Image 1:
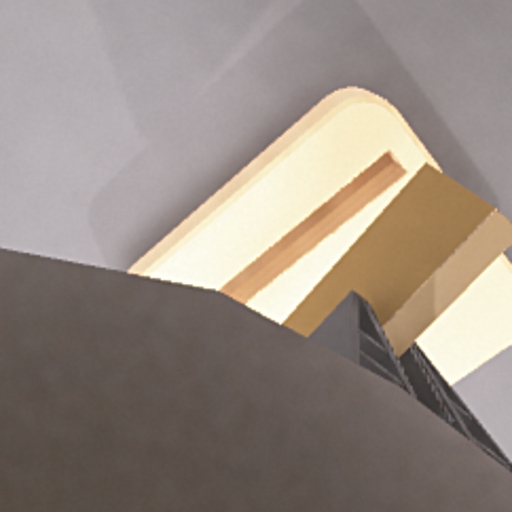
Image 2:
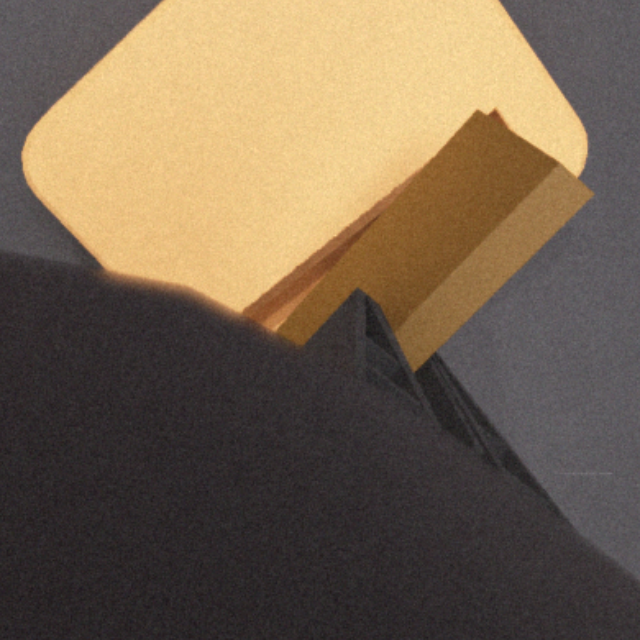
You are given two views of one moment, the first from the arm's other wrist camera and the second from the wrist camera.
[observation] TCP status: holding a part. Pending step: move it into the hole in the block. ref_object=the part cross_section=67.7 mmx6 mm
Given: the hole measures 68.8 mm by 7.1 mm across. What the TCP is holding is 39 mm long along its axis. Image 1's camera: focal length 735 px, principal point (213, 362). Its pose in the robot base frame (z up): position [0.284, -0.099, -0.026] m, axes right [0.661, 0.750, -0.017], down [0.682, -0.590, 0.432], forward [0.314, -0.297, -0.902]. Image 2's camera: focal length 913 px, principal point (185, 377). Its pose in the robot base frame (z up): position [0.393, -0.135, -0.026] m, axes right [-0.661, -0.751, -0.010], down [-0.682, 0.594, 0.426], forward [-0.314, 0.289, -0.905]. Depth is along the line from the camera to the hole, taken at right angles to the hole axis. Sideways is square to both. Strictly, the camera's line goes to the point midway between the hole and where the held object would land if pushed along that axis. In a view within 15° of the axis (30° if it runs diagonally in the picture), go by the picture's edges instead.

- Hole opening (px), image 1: (281, 256)
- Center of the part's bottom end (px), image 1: (320, 298)
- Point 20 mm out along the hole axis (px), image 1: (287, 283)
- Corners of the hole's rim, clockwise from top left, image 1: (167, 331), (389, 149), (408, 172), (186, 350)
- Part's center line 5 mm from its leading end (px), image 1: (324, 307)
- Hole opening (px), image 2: (355, 243)
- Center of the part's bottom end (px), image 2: (341, 281)
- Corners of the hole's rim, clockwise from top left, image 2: (209, 338), (495, 109), (516, 138), (231, 361)
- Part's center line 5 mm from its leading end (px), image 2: (345, 292)
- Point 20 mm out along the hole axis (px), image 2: (373, 276)
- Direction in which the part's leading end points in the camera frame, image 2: [0.04, -0.43, 0.90]
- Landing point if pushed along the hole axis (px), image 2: (322, 237)
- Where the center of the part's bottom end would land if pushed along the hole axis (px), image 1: (308, 261)
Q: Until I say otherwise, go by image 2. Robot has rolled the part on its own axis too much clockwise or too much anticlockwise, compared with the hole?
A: anticlockwise
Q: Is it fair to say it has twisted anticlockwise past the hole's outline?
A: Yes
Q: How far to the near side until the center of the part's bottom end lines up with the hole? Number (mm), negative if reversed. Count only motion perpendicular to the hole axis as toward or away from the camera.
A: -4
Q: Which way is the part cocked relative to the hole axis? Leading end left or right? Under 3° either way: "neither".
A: neither
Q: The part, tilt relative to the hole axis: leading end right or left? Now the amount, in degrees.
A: 1° right
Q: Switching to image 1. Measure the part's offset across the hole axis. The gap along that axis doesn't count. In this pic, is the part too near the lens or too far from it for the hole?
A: Too far
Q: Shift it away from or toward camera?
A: Toward
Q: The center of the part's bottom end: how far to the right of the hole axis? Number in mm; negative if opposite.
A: 6
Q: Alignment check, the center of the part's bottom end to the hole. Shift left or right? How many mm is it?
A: 6 mm left
